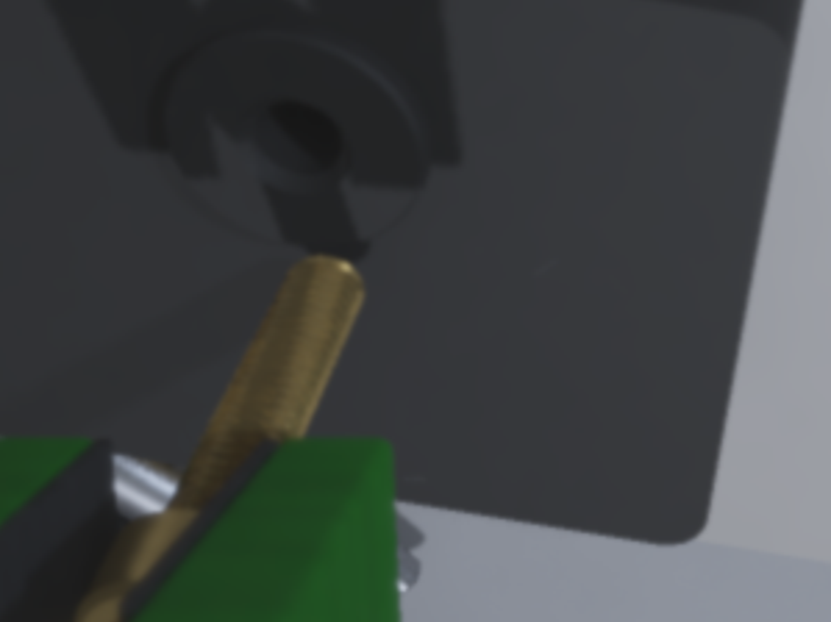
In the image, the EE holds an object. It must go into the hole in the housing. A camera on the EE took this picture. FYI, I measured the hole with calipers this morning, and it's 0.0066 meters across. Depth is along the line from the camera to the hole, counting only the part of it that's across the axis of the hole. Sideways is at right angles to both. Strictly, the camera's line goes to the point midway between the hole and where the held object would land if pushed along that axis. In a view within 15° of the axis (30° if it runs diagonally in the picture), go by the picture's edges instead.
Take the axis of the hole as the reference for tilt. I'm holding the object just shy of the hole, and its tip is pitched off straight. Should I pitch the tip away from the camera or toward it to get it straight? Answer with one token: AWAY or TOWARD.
TOWARD

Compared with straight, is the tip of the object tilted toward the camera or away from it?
The tip is tilted 2° away from the camera.

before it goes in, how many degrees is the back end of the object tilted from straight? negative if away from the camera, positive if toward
+2°

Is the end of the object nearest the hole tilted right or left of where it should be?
left

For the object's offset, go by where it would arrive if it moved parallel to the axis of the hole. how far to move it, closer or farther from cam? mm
closer, 9.2 mm

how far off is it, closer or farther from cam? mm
farther, 9.2 mm

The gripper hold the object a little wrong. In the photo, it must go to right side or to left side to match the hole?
Left side

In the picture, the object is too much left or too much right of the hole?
Too much right
